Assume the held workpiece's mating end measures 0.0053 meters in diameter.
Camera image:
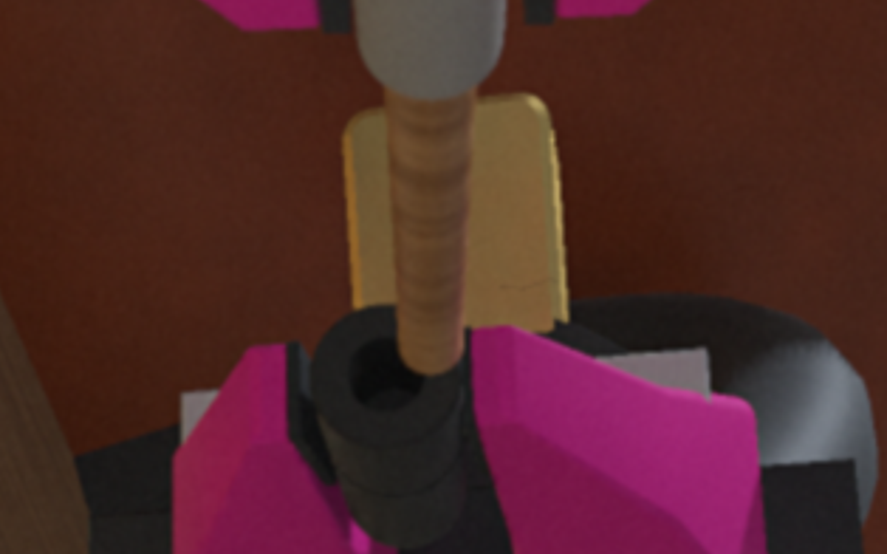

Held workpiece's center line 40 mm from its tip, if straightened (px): (409, 76)
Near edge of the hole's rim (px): (390, 411)
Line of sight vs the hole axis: 21°
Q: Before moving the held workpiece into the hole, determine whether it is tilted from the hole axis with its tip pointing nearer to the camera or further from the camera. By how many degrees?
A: 0°
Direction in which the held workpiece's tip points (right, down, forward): [-0.02, 0.20, 0.98]
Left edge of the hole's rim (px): (346, 378)
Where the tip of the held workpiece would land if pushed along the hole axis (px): (432, 368)
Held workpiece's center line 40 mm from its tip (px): (430, 77)
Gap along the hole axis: 5.2 mm
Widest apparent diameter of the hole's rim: 79 px
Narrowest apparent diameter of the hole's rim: 74 px
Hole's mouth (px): (385, 374)
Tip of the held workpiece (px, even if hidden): (431, 346)
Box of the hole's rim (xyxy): [346, 337, 425, 411]
